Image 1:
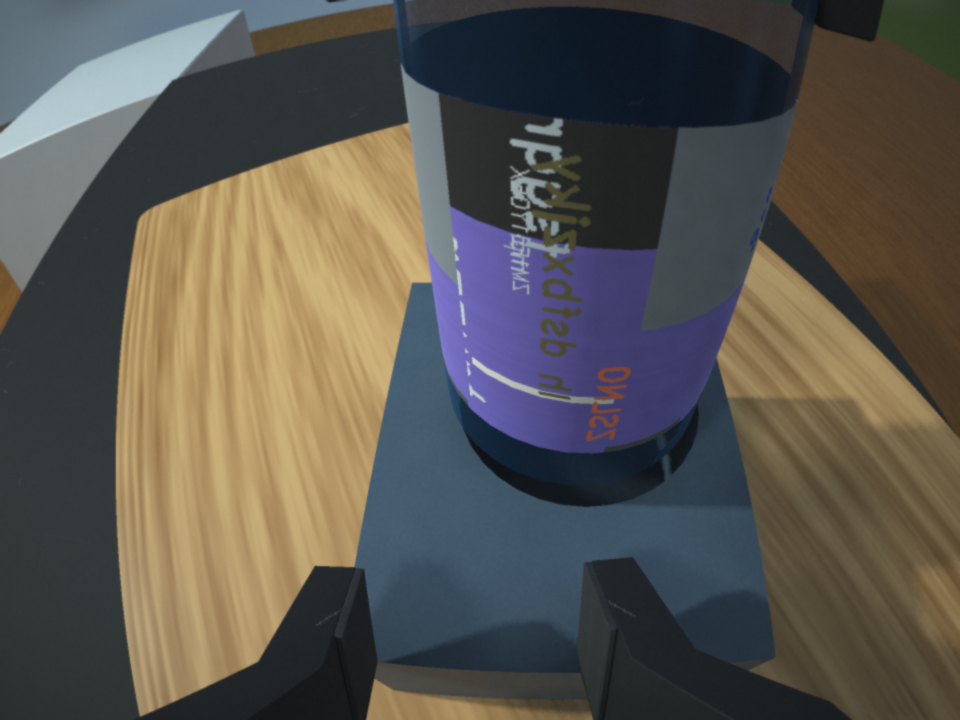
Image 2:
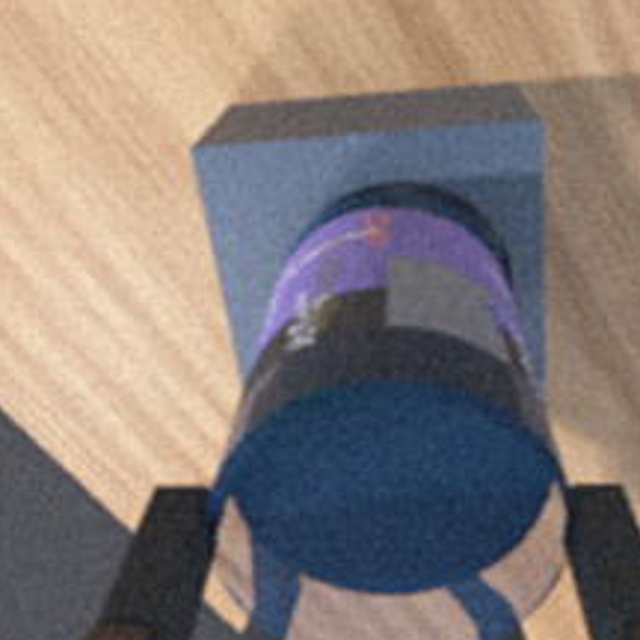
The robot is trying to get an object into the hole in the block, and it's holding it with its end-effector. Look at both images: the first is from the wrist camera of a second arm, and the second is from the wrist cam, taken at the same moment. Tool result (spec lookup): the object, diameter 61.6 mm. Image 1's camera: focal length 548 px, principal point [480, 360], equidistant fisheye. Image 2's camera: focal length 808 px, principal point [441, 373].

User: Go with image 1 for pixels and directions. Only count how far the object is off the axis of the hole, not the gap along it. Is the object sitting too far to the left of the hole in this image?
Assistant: Yes
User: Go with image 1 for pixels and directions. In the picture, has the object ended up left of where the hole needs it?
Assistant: Yes
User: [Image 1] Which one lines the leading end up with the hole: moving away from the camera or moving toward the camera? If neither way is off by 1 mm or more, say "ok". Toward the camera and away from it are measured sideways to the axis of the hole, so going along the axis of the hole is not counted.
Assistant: ok
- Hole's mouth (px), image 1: [580, 396]
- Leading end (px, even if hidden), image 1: [572, 378]
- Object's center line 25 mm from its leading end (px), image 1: [581, 305]
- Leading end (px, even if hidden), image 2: [393, 299]
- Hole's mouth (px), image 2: [402, 291]
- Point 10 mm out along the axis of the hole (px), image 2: [402, 305]
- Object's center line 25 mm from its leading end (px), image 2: [393, 340]
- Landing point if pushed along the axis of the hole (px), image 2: [393, 290]
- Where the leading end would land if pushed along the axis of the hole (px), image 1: [570, 394]
